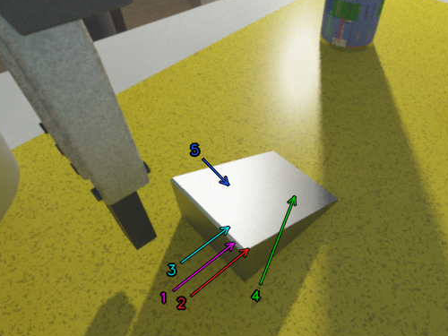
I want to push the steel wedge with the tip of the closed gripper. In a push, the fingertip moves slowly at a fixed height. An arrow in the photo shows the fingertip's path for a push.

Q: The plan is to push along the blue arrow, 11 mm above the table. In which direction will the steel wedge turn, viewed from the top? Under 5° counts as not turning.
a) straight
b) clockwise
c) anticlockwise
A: a
